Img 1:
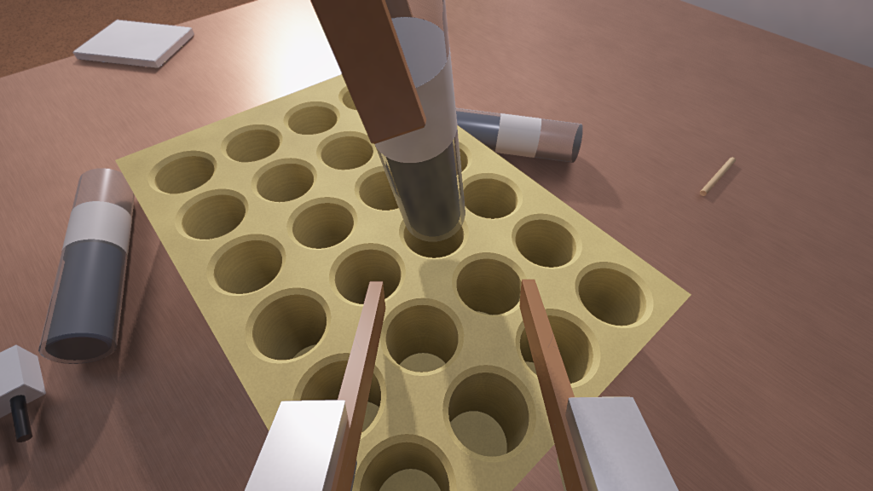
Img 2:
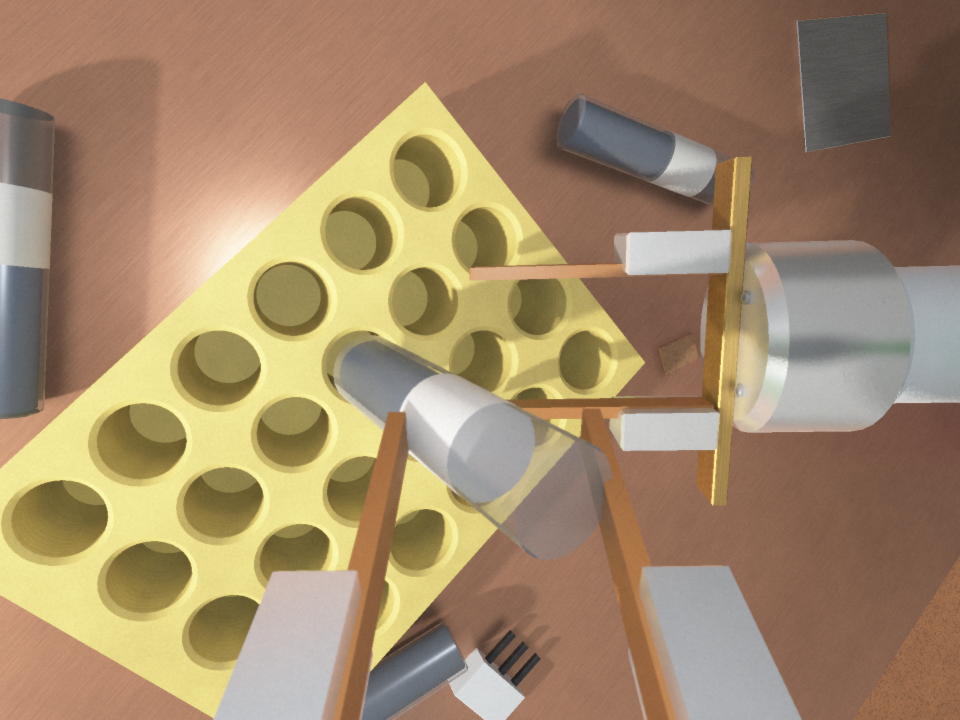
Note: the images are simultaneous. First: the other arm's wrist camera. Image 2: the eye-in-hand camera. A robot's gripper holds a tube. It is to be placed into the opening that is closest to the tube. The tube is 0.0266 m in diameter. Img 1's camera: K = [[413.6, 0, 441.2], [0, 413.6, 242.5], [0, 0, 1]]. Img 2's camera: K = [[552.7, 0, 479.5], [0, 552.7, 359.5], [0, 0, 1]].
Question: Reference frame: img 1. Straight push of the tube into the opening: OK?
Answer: No. Swing the tube's rear end 7.4° right and 12.4° away from the camera, pivoting on its tip. Then push it straight in.
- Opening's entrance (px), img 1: [433, 230]
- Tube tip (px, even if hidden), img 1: [434, 214]
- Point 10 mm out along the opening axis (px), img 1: [434, 216]
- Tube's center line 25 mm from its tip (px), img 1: [426, 182]
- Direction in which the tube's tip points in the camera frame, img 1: [0.10, 0.43, 0.90]
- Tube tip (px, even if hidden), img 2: [367, 369]
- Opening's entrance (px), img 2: [363, 365]
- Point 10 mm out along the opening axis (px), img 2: [367, 369]
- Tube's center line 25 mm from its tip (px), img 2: [396, 388]
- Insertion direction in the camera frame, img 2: [-0.35, -0.13, 0.93]
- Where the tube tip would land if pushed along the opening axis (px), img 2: [363, 365]
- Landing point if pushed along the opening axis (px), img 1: [434, 230]
